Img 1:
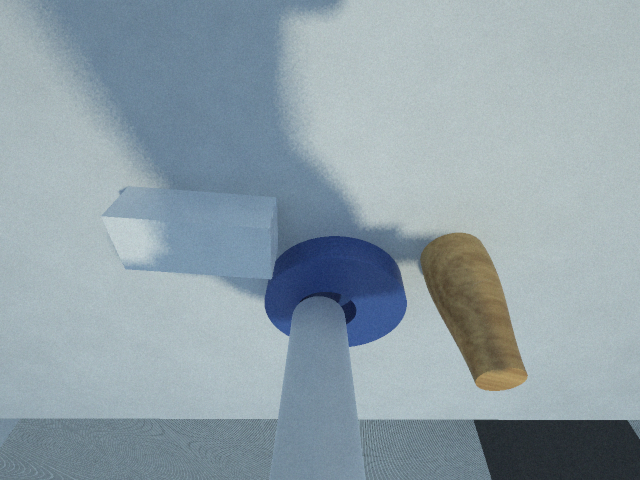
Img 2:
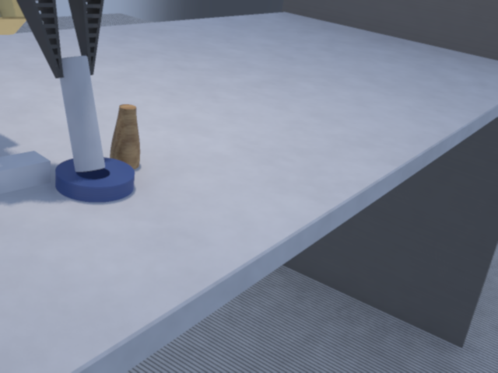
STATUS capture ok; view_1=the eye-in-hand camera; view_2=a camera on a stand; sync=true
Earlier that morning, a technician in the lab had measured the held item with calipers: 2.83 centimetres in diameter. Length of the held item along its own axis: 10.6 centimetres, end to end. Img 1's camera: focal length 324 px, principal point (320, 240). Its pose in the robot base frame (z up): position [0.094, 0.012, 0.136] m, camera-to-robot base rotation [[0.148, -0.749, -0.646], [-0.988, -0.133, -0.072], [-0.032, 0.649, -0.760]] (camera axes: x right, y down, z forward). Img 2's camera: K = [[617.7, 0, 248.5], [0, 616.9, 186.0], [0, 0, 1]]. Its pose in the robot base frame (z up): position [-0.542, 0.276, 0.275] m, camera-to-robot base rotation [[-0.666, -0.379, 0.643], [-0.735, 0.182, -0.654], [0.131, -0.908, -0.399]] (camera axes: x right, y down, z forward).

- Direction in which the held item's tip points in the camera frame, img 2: [0.12, 0.98, 0.17]
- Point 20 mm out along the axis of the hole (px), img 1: (325, 344)
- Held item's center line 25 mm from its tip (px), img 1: (318, 351)
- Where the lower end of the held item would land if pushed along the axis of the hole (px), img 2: (90, 173)
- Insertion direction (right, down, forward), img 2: [-0.13, 0.91, 0.40]
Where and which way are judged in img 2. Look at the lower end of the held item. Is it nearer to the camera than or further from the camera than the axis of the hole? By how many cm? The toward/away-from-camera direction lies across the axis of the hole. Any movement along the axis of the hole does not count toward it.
0.30 cm nearer
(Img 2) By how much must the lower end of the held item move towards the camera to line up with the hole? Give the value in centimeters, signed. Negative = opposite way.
-0.30
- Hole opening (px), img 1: (326, 311)
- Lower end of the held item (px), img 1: (318, 319)
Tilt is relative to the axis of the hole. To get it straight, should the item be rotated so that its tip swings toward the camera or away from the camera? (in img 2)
Away from the camera
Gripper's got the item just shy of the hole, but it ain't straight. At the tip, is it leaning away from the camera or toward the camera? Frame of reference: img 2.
Toward
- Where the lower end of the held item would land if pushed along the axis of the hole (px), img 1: (319, 311)
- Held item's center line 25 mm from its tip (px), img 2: (86, 143)
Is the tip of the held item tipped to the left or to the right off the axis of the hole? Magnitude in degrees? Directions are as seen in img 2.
11° right
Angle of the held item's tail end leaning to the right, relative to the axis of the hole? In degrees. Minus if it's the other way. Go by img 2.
-11
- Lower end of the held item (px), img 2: (90, 169)
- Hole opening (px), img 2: (93, 172)
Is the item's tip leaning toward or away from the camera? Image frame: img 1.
It's leaning away from the camera.
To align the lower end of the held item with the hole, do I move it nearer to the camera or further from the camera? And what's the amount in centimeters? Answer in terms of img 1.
0.06 cm nearer
